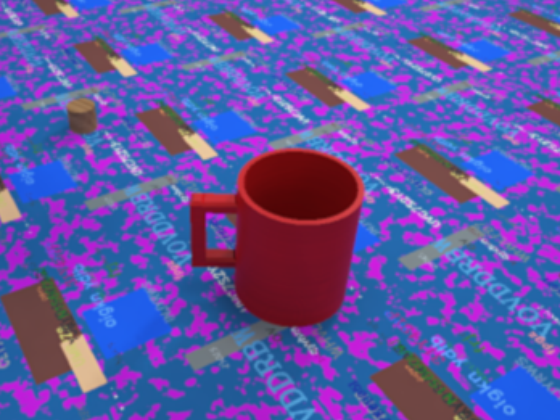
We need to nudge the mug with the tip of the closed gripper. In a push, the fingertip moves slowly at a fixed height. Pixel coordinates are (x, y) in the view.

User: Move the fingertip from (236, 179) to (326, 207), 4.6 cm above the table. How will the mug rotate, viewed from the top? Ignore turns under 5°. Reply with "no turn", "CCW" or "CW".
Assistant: CW
